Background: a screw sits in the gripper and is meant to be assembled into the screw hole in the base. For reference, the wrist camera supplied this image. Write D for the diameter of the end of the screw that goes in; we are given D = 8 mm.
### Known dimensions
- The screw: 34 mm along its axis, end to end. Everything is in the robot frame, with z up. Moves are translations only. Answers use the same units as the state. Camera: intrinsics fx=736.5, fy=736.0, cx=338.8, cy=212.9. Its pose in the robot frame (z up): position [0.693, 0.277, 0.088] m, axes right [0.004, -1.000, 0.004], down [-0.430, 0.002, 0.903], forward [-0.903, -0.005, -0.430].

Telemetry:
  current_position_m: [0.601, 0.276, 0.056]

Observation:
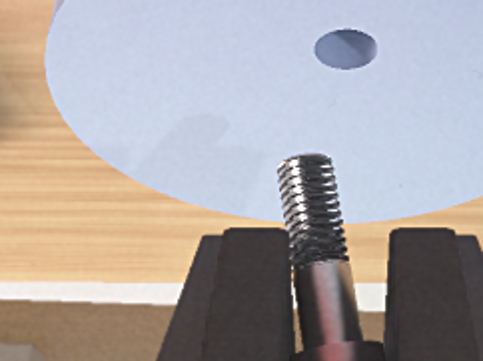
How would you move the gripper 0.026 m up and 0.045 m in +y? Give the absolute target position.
[0.601, 0.321, 0.082]
